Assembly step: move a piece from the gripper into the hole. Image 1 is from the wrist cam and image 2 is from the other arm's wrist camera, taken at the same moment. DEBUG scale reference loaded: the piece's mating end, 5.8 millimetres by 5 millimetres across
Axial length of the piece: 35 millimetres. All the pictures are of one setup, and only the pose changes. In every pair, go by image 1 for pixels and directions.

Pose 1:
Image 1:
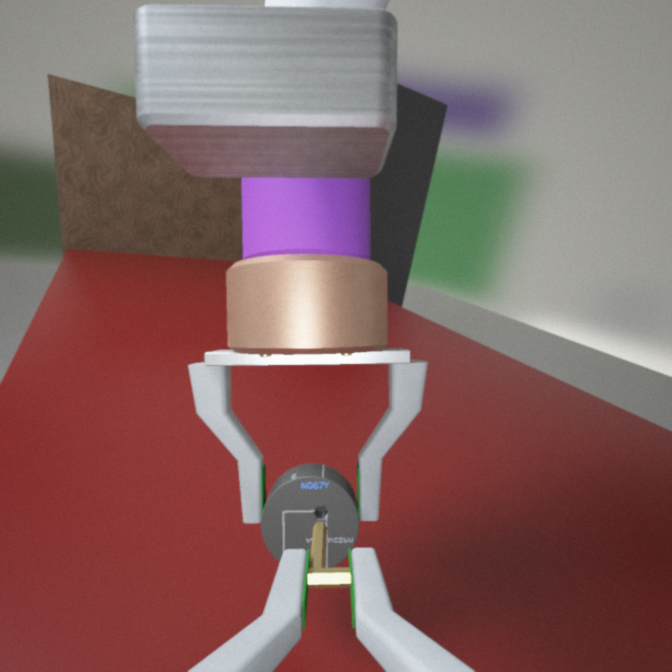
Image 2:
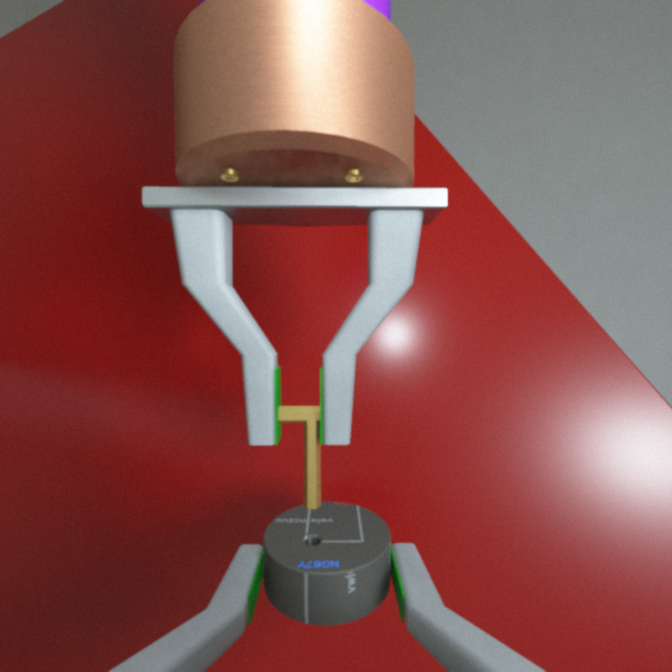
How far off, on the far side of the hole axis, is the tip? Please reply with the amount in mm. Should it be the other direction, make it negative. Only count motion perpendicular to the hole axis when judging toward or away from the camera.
0.0

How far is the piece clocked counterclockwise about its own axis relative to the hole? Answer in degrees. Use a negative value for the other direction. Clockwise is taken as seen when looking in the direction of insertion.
0

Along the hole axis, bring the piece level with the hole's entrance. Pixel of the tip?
(320, 513)

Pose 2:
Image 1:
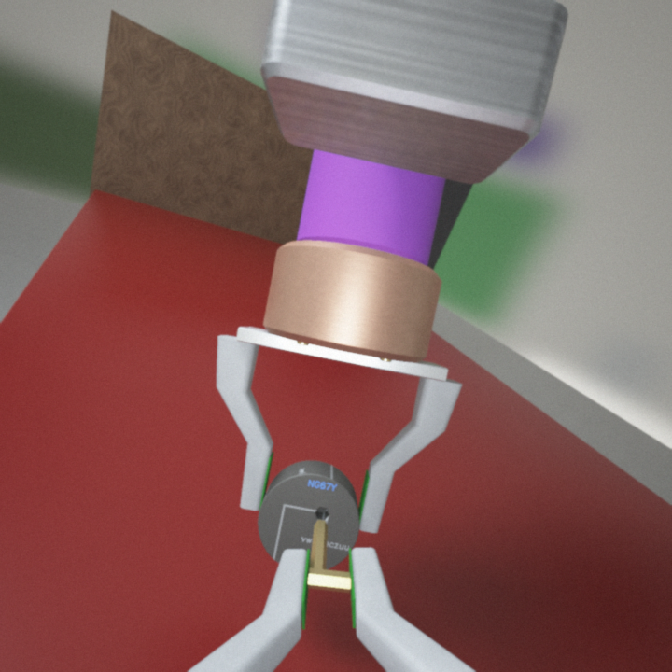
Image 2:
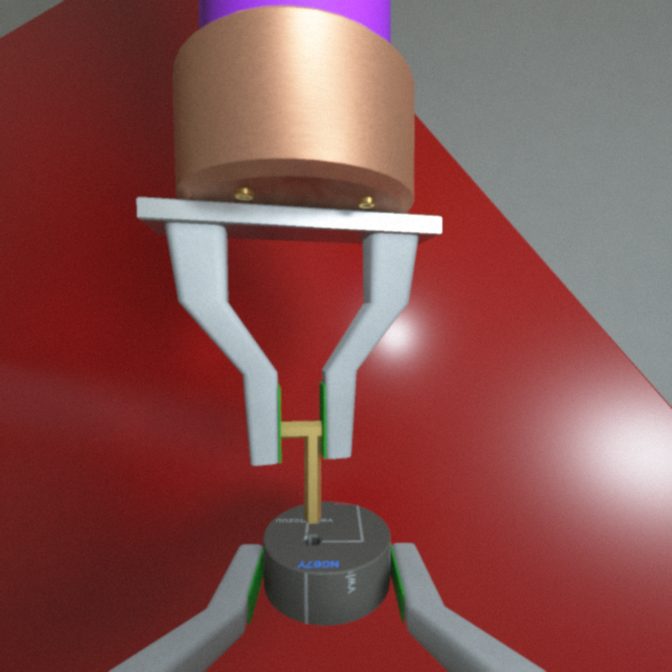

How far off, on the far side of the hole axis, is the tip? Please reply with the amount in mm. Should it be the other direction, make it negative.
1.5

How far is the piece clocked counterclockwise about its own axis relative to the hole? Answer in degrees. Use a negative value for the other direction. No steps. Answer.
4

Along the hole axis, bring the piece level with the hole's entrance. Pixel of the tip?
(321, 518)

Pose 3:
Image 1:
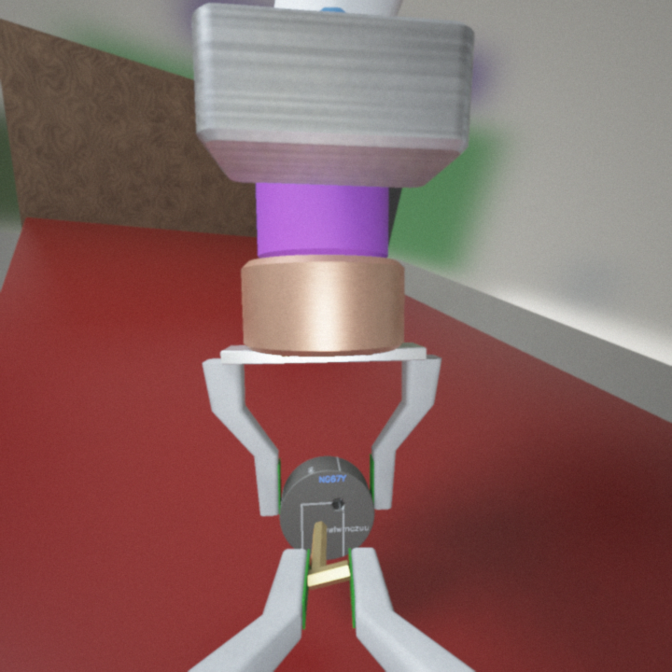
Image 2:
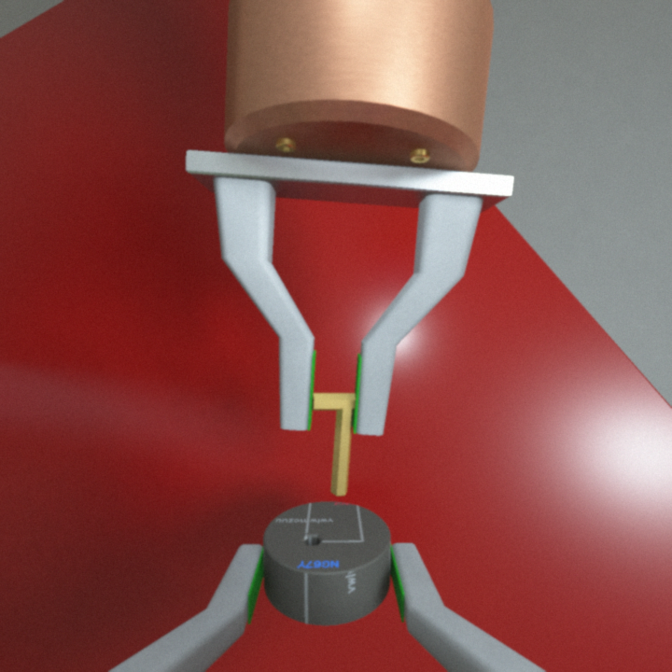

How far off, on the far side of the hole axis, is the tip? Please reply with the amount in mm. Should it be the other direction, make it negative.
-1.0

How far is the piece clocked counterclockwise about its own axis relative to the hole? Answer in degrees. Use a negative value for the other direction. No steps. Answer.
14

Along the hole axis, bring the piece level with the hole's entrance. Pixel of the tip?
(318, 505)

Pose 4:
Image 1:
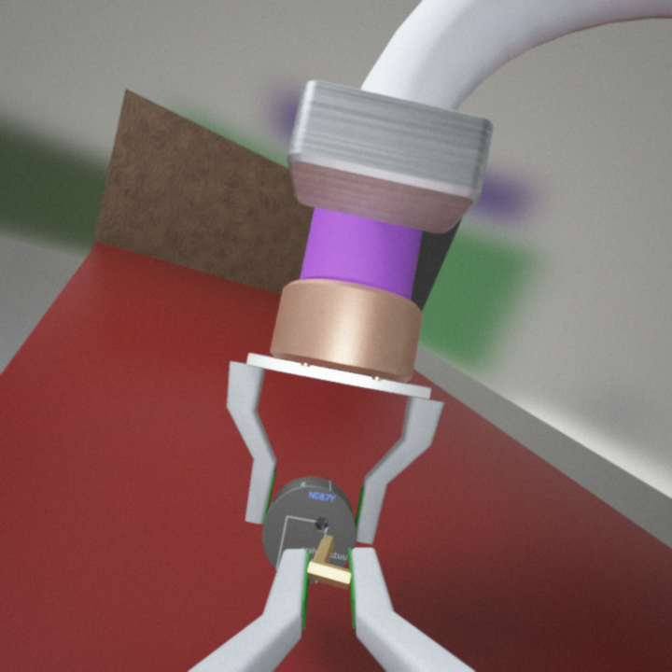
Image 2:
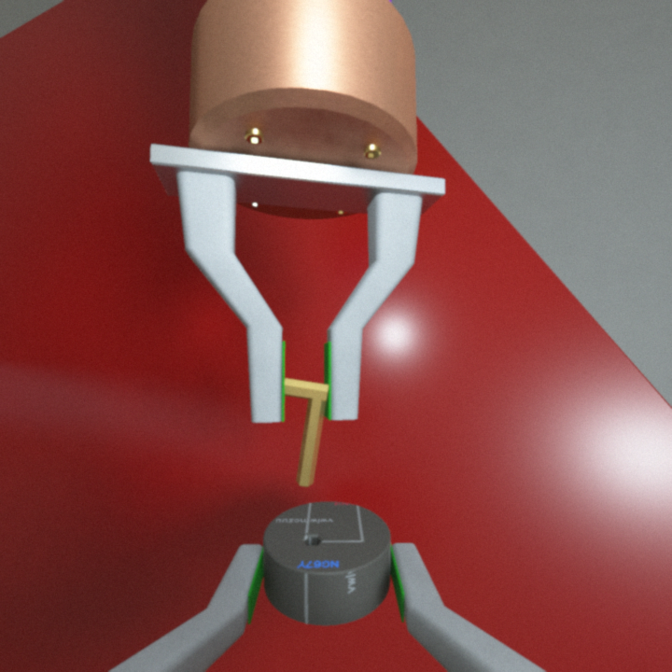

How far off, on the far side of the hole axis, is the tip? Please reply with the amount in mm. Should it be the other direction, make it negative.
-1.5

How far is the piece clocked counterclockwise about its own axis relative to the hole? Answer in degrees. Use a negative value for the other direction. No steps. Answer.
-1

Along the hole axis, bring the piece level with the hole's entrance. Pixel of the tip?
(327, 521)
